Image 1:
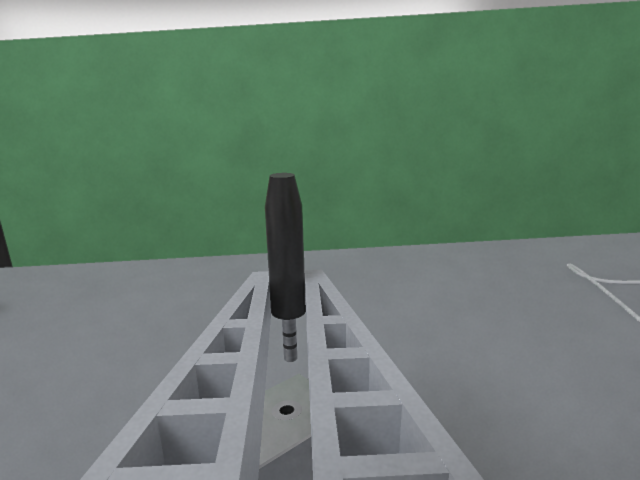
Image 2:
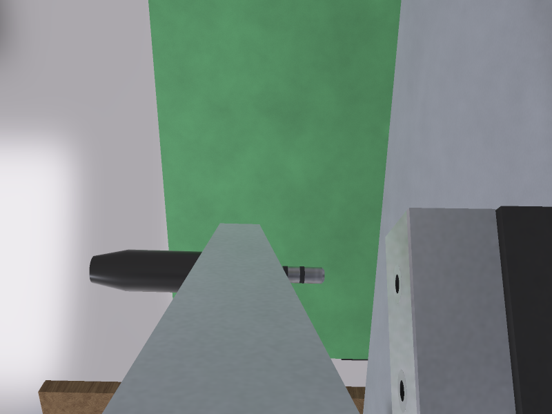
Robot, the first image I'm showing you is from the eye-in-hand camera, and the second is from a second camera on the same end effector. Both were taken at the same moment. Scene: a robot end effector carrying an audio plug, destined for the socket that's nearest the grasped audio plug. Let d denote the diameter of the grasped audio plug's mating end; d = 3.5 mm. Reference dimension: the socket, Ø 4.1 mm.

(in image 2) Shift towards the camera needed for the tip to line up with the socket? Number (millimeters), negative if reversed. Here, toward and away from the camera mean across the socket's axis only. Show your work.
Image 2: tip at (323, 275), socket at (397, 283)
Image 1: tip at (290, 359), socket at (286, 410)
Let g be the gap along the axis, d the offset away from image 2's camera, and s the offset downward in image 2
s ≈ -1.5 mm
In image 2 it looks 15.1 mm out along the axis: 0.98 g + 0.2 d = 15.1
In image 1 it looks 2.2 mm across the axis (right is positive): -0.4 d - 0.91 s = 2.2
Solving: g = 15.8 mm, d = -2.1 mm
So: -2.1
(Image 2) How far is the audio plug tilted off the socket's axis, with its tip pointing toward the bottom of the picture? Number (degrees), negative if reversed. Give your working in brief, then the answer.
Tip at (323, 275)
30 mm back along its center line: (180, 271)
If it were straight, that would be at (181, 273)
The difference has a component of 1.3 px toward the top of the picture
At about 4.8 px/mm, that's 1.3 / 4.8 = 0.3 mm
Its rear end leans asin(0.3 / 30) = 1° that way, so its tip points toward the bottom of the picture
So: 1
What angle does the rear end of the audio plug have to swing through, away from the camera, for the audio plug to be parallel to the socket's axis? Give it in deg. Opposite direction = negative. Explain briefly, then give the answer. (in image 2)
Tip at (323, 275)
30 mm back along its center line: (180, 271)
If it were straight, that would be at (181, 273)
The difference has a component of 1.6 px nearer to the camera
At about 0.91 px/mm, that's 1.6 / 0.91 = 1.8 mm
Its rear end leans asin(1.8 / 30) = 3° that way, so its tip points further from the camera
So: 3
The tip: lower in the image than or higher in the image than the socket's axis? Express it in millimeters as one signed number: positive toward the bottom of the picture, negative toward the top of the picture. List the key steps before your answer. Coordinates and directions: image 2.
Tip at (323, 275), socket at (397, 283)
Gap along the axis ≈ 15.8 mm
Pushed straight in, it lands at (399, 276)
Its miss has a component of 7.1 px toward the top of the picture
Scale that way ≈ 4.77 px/mm
Offset = 7.1 / 4.77 = 1.5 mm
So: -1.5
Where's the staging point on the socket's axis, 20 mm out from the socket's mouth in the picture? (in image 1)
(280, 343)
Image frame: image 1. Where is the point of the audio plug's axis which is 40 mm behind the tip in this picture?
(283, 209)
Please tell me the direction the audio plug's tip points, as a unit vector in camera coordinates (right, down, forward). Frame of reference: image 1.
[0.02, 0.94, 0.33]
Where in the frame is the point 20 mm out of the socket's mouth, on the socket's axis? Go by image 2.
(303, 282)
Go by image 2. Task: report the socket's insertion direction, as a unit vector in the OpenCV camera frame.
[1.00, 0.01, -0.02]
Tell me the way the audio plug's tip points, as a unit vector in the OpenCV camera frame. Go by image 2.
[1.00, 0.03, 0.04]
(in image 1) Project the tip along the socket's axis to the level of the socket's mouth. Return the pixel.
(295, 411)
